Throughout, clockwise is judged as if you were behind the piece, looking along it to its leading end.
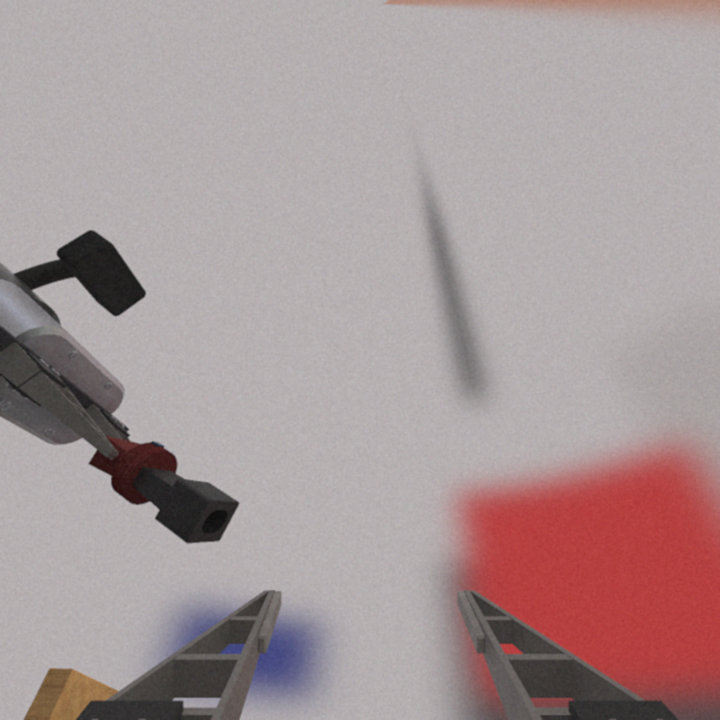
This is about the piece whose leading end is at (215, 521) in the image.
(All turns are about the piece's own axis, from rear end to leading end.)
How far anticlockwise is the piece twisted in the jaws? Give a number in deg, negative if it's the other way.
-17

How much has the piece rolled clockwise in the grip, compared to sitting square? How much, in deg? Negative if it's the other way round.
17
